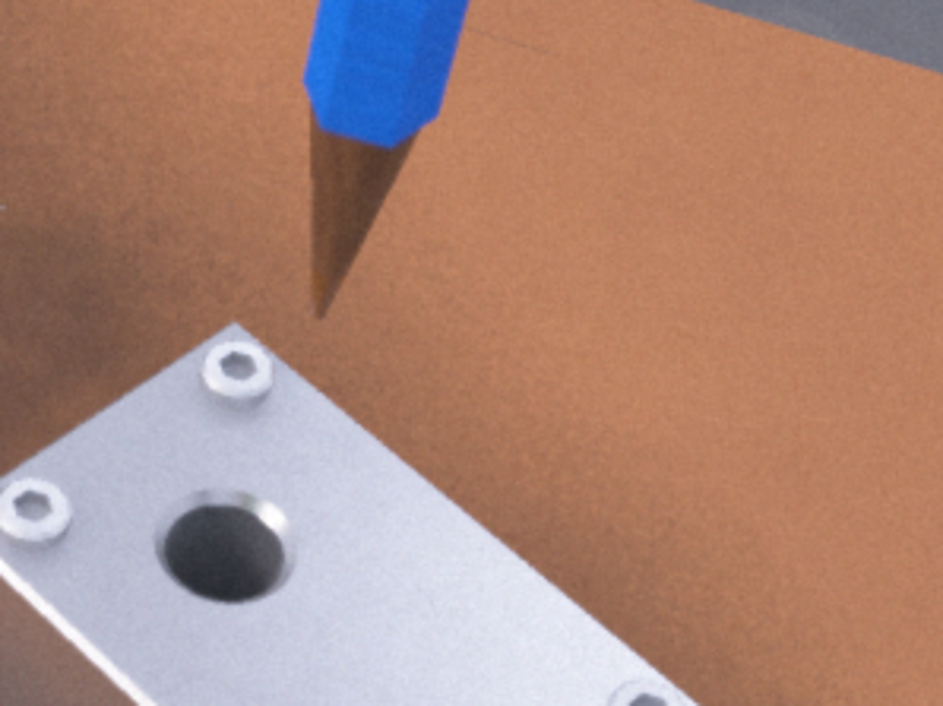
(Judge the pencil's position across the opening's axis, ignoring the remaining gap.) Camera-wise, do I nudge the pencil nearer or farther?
farther

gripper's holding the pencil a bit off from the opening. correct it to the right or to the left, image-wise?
to the left
